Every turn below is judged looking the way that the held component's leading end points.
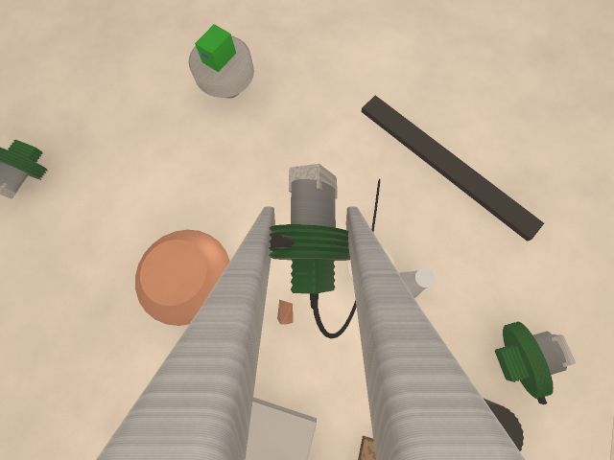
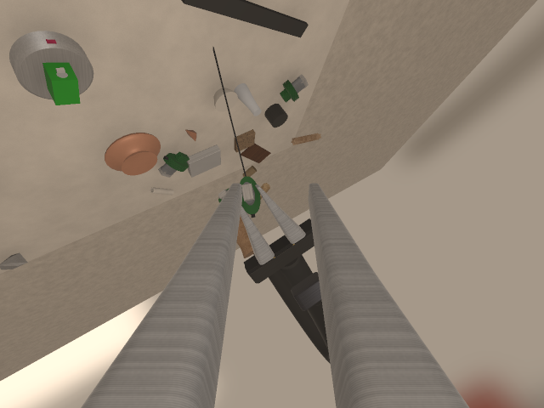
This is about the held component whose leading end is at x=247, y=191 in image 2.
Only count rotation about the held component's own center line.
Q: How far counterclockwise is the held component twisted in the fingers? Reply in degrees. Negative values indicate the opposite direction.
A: +23
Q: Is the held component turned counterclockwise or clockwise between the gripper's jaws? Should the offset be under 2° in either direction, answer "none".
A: Counterclockwise
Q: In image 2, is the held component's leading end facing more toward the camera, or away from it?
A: Toward
